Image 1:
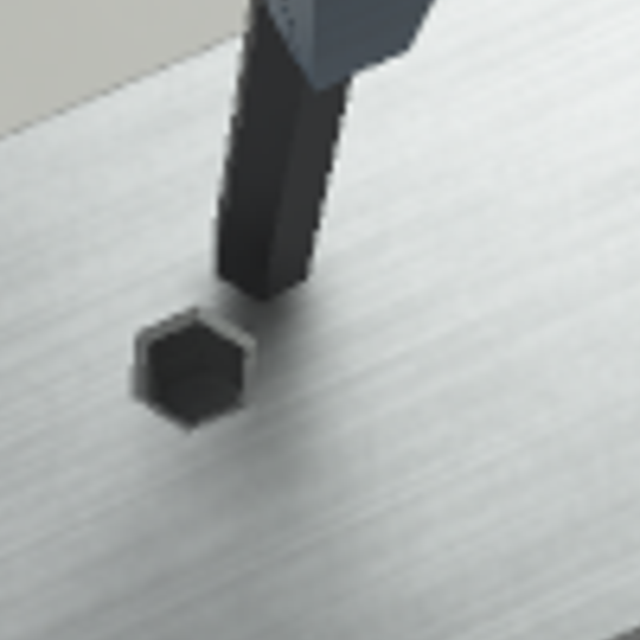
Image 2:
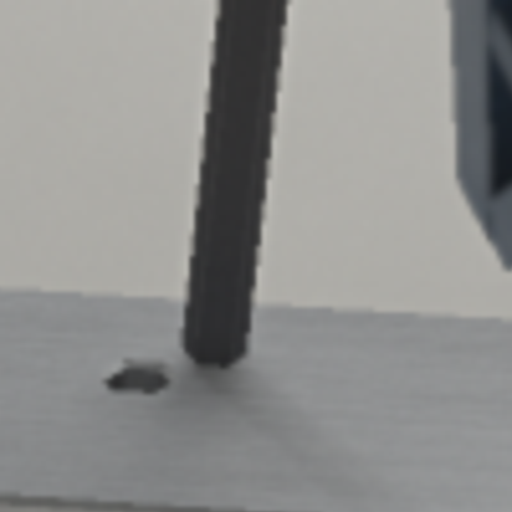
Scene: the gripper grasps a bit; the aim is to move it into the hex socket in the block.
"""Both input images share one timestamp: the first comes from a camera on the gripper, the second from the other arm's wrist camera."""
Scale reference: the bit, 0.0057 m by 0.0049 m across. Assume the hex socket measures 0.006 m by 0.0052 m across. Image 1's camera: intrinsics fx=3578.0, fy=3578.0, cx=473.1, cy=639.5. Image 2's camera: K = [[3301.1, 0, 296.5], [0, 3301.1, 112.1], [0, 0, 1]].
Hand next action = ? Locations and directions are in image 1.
Tilt the bit's top 7 degrees to the left, pivoting on its tip. Turn it 5 degrees clockwise, as seen from its top. Move the bit 4.3 mm to the left and 5.6 mm nearer to the camera. Then slide it straight in.
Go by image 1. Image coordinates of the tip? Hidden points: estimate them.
[260, 255]
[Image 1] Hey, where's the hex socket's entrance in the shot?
[193, 367]
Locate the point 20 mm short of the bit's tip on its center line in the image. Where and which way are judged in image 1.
[292, 84]
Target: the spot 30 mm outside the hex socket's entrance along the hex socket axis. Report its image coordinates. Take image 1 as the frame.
[149, 101]
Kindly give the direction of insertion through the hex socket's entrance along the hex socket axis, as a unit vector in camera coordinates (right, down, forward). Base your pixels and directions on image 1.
[-0.01, 0.32, 0.95]
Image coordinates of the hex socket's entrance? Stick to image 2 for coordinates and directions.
[138, 376]
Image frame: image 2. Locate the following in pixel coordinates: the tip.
[213, 354]
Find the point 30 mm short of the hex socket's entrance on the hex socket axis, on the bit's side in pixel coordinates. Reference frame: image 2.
[137, 40]
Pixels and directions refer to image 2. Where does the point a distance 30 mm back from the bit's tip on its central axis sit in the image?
[249, 33]
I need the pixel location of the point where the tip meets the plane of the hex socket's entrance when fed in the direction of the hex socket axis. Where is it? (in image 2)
[213, 360]
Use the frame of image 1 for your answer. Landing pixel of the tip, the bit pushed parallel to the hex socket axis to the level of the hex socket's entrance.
[261, 260]
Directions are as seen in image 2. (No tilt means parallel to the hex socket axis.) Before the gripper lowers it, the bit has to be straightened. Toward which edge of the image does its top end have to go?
Left
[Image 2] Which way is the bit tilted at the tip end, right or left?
Left
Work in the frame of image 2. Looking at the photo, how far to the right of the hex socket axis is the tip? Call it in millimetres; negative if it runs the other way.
+6.4
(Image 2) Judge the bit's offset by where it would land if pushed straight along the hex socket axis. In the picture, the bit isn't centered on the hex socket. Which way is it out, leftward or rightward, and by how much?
Rightward, 6.4 mm
